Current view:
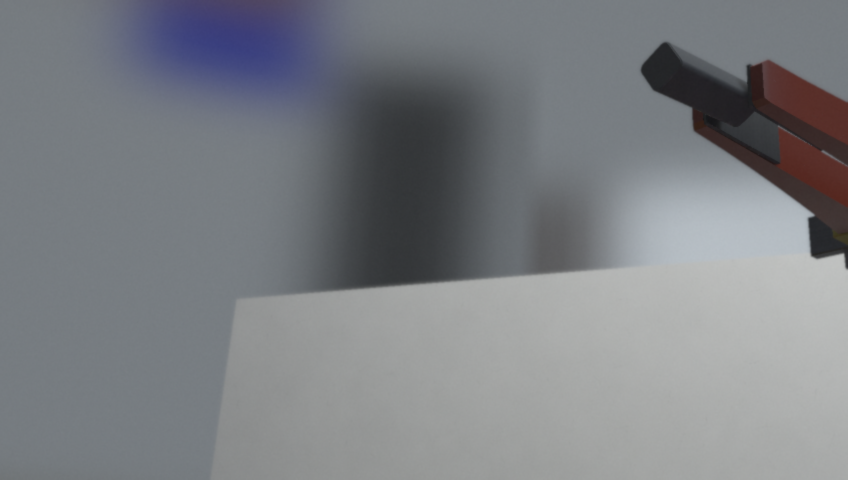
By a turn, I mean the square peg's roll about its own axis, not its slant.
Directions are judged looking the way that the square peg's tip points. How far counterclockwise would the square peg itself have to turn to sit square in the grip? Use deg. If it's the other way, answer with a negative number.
28.1
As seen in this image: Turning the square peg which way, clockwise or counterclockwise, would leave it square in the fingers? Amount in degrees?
clockwise, 28.1°
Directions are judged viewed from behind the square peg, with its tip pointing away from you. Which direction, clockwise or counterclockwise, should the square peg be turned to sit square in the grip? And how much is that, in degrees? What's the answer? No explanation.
counterclockwise, 28.1°
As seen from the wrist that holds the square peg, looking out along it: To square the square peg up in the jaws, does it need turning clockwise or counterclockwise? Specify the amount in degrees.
counterclockwise, 28.1°
